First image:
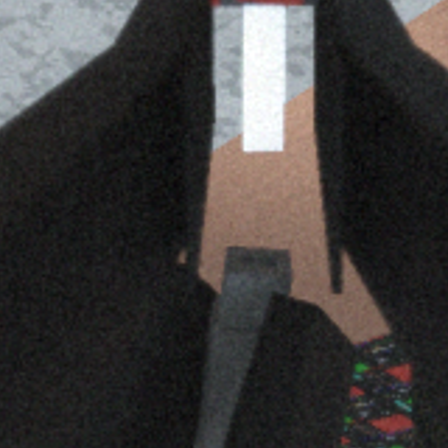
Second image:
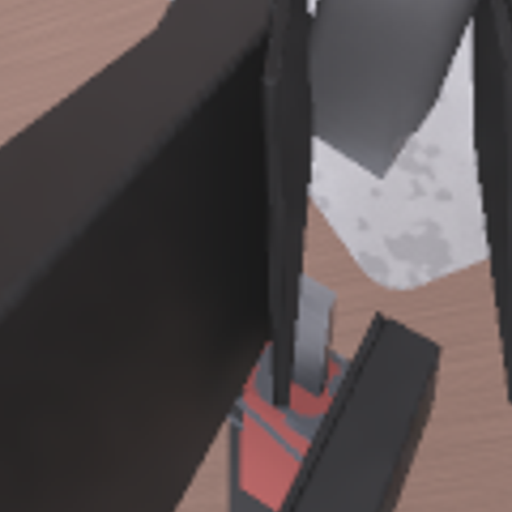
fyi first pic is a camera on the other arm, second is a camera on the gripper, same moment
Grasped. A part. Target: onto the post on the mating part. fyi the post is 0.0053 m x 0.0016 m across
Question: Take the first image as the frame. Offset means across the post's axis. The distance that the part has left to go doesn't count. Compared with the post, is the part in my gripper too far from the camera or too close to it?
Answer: It's too far from the camera.

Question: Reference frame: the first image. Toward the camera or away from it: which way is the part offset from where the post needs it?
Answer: Away

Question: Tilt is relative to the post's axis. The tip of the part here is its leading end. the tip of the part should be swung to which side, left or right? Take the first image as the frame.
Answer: left
